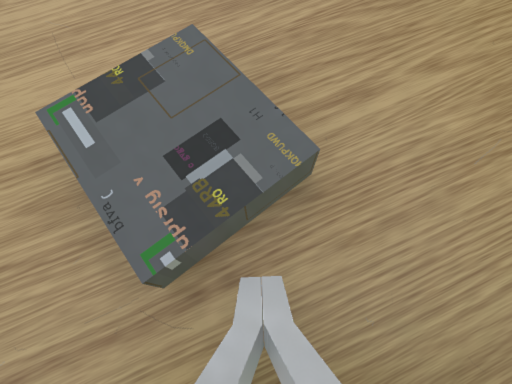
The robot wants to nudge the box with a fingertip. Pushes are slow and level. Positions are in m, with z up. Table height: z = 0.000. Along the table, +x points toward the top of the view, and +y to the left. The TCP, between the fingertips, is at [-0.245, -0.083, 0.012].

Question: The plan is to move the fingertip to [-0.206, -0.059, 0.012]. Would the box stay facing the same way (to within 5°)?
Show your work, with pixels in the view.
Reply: The push goes from [261, 287] to [212, 202].
In the view, it goes mostly up.
The center of mass is at [179, 144].
The push's line passes through the center of mass.
Pushing up, through the center of mass, slides it with almost no turn.
Answer: Yes

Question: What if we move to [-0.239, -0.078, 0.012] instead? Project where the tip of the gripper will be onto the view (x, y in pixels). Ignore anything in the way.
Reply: [250, 272]

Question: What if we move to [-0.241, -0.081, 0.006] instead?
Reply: [257, 278]
